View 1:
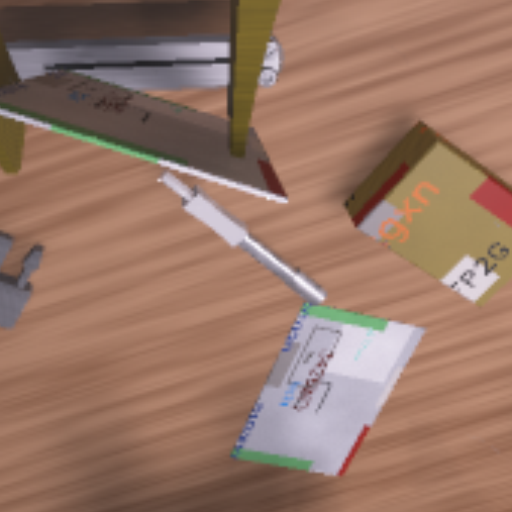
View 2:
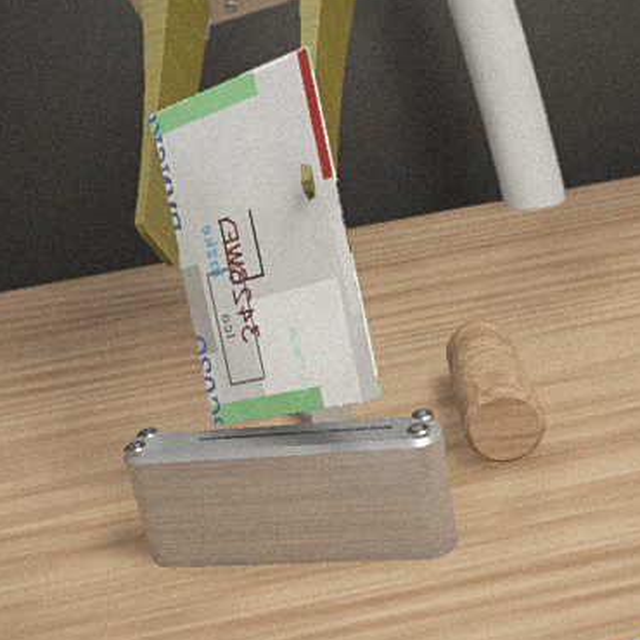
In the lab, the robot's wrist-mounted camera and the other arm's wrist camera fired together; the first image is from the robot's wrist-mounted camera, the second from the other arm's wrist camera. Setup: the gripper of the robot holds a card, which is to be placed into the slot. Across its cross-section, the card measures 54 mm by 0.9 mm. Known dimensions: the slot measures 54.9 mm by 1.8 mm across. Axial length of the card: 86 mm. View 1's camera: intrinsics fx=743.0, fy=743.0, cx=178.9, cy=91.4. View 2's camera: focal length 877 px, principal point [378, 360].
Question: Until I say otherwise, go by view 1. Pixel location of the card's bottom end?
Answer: [158, 99]

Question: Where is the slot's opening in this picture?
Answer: [142, 64]

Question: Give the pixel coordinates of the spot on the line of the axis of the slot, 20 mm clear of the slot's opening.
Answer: [145, 92]

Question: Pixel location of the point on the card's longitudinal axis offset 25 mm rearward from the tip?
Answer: [151, 109]

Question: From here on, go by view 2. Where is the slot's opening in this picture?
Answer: [292, 433]

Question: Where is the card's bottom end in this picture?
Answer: [293, 413]

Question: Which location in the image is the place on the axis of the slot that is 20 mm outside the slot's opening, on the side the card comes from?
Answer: [278, 365]

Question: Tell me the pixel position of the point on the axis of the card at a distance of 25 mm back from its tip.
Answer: [273, 318]

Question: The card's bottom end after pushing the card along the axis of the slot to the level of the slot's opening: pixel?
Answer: [300, 444]

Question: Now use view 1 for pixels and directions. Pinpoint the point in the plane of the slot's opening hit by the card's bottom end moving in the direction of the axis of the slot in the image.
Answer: [156, 86]

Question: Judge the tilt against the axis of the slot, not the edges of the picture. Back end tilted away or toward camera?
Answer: toward

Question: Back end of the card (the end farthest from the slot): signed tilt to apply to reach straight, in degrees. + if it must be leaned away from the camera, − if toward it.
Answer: 19.5°

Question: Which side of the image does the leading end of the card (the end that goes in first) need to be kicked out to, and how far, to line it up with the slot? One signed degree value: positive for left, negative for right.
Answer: 4.8°

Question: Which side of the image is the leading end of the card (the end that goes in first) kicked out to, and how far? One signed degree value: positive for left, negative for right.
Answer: -4.8°

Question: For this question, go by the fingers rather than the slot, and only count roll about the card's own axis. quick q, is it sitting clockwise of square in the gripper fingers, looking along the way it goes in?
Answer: yes

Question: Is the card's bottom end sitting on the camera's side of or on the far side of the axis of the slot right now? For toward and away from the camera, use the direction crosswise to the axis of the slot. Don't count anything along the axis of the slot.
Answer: Far side

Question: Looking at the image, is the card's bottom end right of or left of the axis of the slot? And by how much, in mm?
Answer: 3.1 mm right

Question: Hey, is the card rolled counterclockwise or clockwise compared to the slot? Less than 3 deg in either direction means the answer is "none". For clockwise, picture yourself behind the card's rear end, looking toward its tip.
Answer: Clockwise

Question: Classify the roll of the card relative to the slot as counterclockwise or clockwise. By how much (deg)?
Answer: 18.1 deg clockwise

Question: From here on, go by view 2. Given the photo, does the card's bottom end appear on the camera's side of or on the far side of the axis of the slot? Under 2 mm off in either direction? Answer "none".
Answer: Camera's side
